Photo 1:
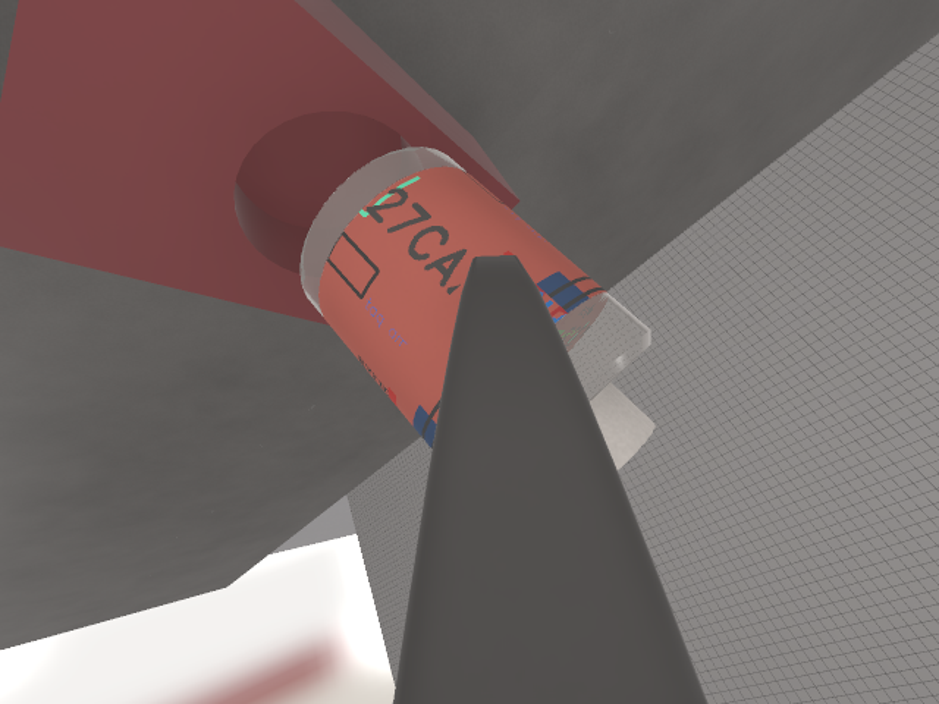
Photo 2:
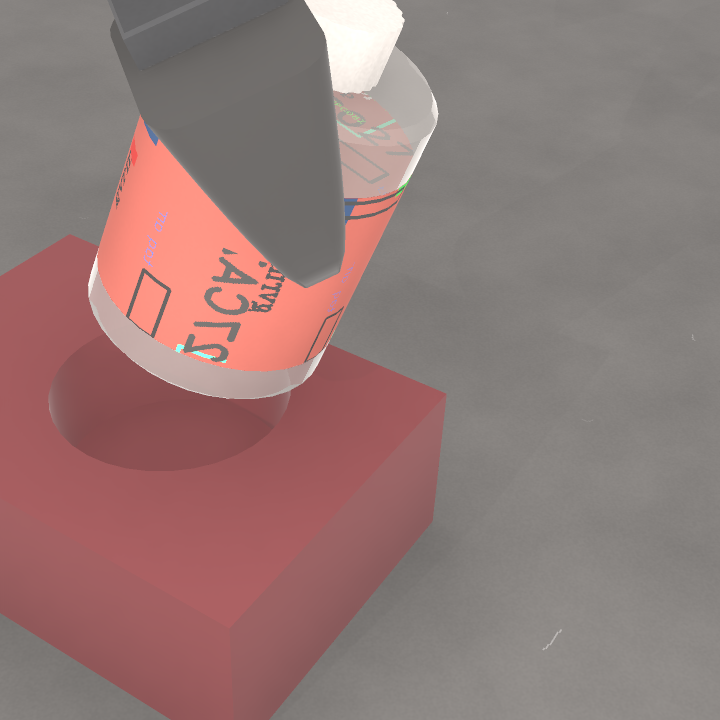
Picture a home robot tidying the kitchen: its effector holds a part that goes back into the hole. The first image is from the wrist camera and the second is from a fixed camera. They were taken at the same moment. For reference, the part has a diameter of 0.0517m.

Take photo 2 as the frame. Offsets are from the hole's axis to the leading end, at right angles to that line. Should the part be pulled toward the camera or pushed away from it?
pulled

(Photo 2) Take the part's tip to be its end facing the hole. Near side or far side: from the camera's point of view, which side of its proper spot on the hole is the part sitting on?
Far side

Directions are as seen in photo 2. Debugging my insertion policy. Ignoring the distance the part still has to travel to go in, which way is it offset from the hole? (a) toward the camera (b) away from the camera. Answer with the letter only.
b

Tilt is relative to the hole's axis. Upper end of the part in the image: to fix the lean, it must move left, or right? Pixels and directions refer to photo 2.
left

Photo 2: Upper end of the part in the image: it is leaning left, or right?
right

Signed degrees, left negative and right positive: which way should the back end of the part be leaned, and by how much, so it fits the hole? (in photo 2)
-19°

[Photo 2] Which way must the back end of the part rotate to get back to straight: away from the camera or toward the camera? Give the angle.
Away from the camera, 4°

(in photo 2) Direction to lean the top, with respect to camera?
Away from the camera.

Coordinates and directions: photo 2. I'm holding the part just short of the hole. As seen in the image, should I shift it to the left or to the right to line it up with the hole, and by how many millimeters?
To the left, 9 mm

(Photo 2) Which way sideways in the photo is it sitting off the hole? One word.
right
